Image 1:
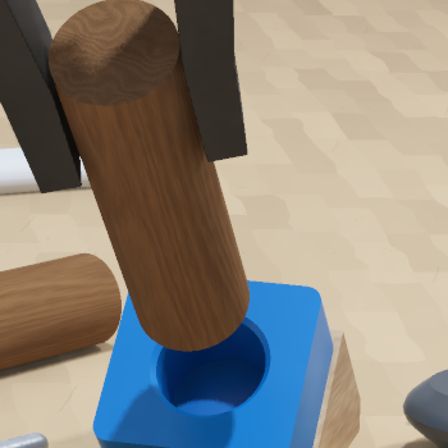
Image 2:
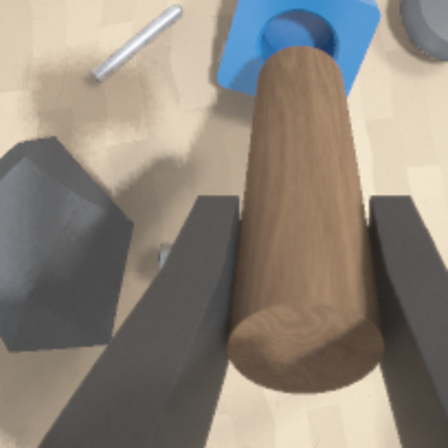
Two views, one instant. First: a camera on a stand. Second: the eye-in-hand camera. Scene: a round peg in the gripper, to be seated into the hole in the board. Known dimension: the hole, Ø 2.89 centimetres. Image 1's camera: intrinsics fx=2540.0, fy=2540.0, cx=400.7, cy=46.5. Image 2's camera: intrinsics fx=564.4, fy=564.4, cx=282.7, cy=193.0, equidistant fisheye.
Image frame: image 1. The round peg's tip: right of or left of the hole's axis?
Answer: right
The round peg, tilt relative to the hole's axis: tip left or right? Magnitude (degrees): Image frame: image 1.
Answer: 1 deg left
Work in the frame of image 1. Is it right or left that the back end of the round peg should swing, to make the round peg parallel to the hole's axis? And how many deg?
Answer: 1 deg left
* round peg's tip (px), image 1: [192, 300]
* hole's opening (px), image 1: [209, 362]
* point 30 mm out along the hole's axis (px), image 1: [189, 304]
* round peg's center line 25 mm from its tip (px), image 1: [176, 248]
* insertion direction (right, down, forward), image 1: [0.11, 0.58, 0.81]
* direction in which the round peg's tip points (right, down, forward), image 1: [0.09, 0.59, 0.81]
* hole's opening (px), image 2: [297, 48]
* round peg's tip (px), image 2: [300, 85]
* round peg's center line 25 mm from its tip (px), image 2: [301, 123]
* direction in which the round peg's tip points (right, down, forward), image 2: [0.01, -0.61, 0.79]
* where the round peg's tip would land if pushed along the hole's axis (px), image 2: [300, 48]
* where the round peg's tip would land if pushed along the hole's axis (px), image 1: [214, 362]
